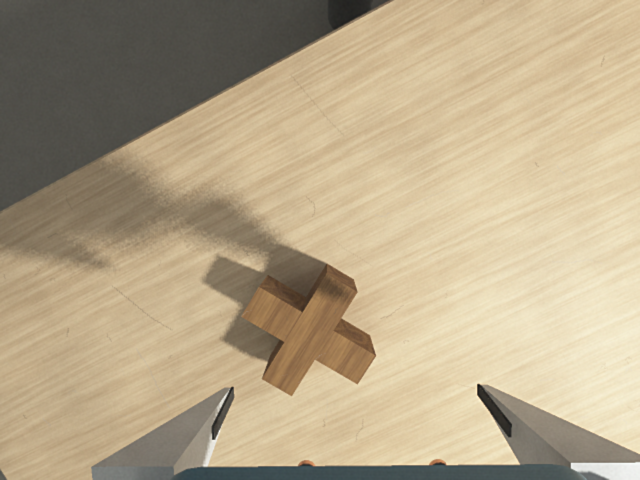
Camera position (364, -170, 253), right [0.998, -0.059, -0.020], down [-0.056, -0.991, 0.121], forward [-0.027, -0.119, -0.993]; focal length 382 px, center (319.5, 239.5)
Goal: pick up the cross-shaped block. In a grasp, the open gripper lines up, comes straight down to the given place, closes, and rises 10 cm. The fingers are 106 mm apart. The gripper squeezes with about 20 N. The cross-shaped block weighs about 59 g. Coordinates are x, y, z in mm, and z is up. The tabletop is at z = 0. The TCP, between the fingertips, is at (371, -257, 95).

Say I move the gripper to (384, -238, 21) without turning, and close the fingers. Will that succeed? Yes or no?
No

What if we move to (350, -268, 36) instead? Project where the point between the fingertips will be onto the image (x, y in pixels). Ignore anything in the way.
(312, 360)

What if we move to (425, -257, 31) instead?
(436, 331)

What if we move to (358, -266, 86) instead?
(325, 400)
